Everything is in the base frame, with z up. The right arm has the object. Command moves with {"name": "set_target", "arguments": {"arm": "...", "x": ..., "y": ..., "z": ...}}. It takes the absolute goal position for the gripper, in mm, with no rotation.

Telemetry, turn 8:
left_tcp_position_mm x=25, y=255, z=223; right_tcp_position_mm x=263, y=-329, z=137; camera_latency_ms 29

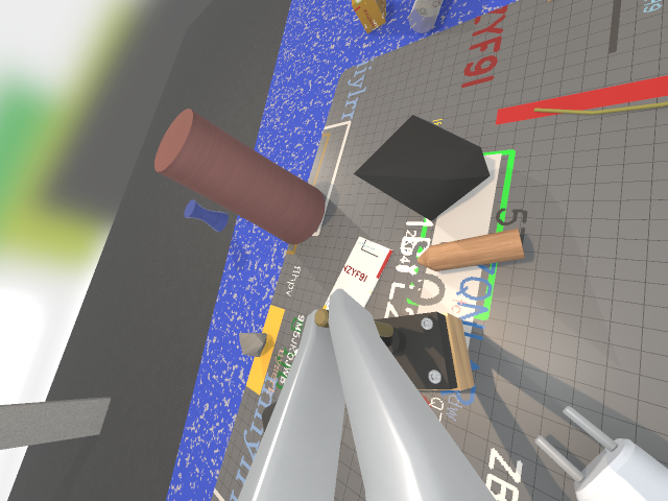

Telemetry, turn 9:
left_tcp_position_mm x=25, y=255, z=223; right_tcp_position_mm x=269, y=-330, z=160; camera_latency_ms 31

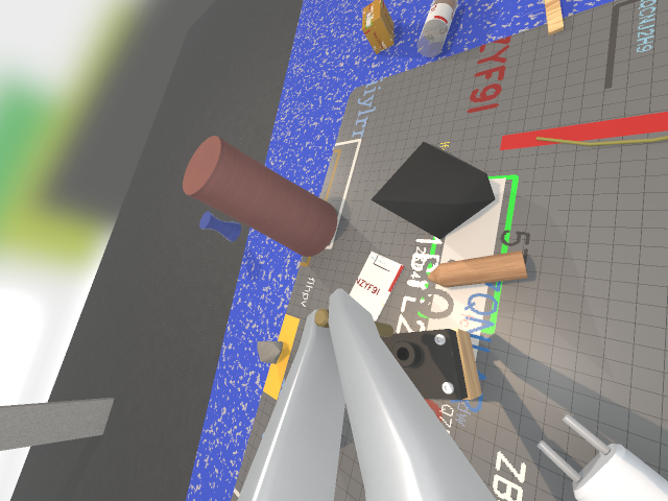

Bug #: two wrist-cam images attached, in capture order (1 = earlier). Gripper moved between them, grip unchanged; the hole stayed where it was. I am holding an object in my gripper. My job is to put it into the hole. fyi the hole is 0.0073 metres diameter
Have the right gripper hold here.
{"name": "set_target", "arguments": {"arm": "right", "x": 269, "y": -330, "z": 160}}
